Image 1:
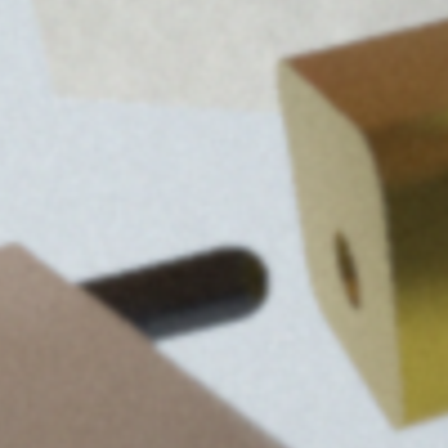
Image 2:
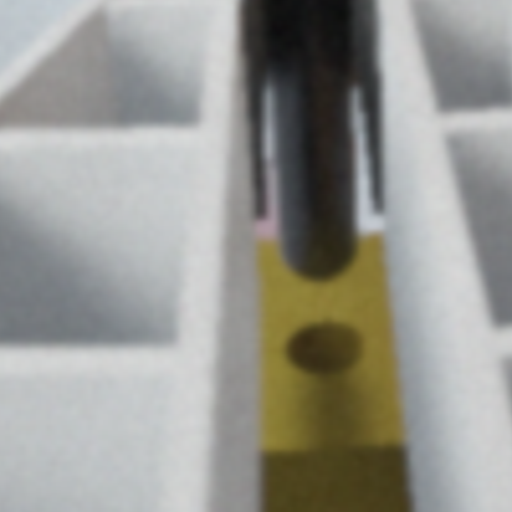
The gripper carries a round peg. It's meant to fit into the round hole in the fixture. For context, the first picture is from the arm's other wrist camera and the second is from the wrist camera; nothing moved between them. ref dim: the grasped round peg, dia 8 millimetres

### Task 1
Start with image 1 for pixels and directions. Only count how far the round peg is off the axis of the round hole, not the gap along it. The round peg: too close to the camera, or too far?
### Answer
Too far

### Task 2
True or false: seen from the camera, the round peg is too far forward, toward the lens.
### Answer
False

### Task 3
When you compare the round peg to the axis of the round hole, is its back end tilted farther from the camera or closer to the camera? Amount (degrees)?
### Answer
closer, 2 degrees

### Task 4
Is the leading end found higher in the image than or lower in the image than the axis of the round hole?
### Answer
higher

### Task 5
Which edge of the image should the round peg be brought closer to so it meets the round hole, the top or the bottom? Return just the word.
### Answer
bottom
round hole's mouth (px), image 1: (347, 270)
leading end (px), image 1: (269, 273)
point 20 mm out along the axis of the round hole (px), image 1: (151, 321)
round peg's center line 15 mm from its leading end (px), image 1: (125, 310)
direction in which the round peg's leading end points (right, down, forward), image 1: [0.97, -0.23, -0.05]
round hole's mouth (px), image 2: (325, 347)
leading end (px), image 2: (320, 273)
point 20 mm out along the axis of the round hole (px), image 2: (313, 189)
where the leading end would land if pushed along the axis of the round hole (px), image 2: (324, 326)
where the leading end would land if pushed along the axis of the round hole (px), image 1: (337, 255)
